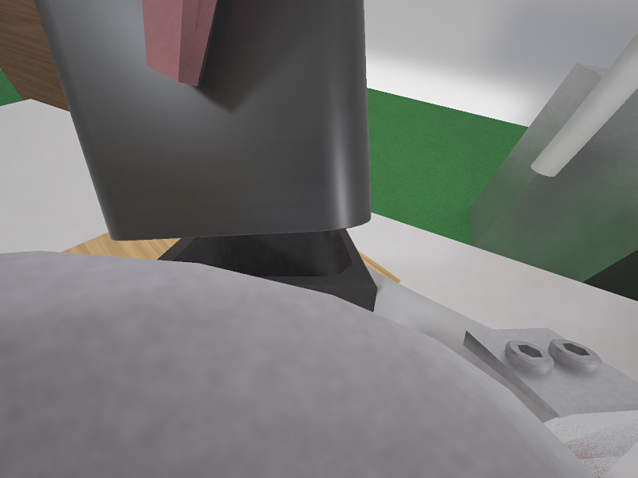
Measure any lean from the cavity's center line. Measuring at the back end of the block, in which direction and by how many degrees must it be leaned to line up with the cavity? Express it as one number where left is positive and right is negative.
-6°
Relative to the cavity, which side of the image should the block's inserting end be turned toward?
Left
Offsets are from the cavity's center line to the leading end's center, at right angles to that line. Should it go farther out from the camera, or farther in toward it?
Farther out from the camera, 32 mm.
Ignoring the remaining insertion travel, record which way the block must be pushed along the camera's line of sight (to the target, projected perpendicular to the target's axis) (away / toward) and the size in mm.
Away, 32 mm
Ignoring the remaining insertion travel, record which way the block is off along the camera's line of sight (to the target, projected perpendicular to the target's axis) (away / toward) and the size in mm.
Toward, 32 mm
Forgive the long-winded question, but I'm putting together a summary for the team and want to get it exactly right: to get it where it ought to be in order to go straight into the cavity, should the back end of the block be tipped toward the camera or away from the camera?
Toward
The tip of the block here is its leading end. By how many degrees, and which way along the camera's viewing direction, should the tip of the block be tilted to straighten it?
9° away from the camera
